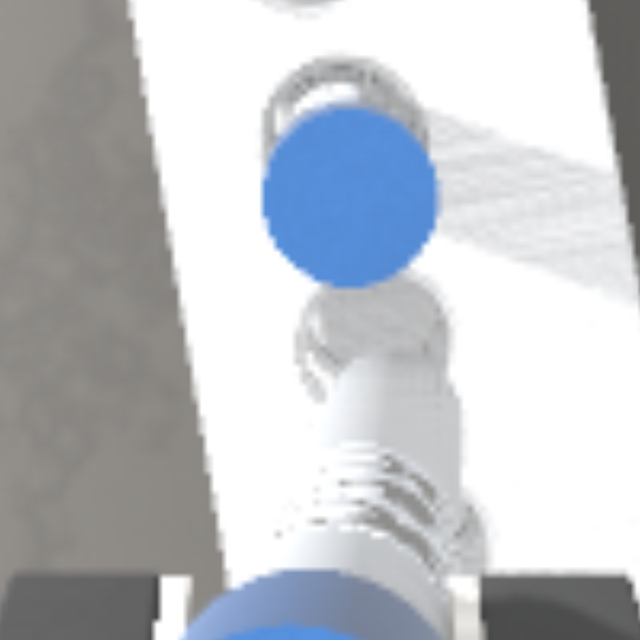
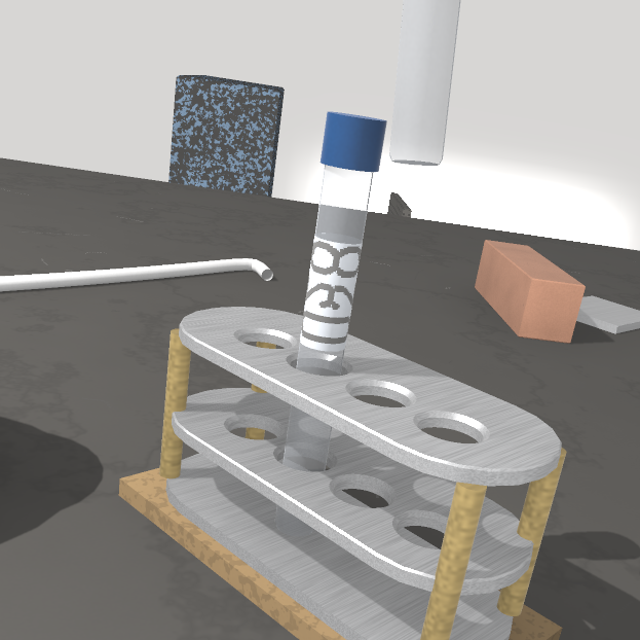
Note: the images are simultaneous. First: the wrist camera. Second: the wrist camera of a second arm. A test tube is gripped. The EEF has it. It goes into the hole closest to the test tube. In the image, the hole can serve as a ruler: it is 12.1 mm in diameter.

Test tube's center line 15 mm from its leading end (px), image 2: x=424, y=71
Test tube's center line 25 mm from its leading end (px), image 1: x=377, y=482
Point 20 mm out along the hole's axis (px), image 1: x=385, y=389
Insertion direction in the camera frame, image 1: [0.00, 0.08, 1.00]
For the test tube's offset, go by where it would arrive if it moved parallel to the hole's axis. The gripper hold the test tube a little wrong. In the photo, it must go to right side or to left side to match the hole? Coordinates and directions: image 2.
Right side
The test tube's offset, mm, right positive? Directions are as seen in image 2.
-1.4 mm
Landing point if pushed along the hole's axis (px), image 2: x=374, y=389
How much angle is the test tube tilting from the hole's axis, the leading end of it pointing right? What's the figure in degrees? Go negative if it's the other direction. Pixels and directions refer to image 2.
+5
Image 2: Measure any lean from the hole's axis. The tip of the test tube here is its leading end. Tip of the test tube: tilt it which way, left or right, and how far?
5° to the left
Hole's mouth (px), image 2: x=381, y=392
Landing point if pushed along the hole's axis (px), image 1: x=378, y=322
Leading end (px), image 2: x=415, y=162
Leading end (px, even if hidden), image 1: x=393, y=421
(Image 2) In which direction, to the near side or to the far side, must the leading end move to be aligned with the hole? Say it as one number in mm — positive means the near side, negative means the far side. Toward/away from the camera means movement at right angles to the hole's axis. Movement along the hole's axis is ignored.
+1.4
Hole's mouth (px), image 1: x=379, y=346
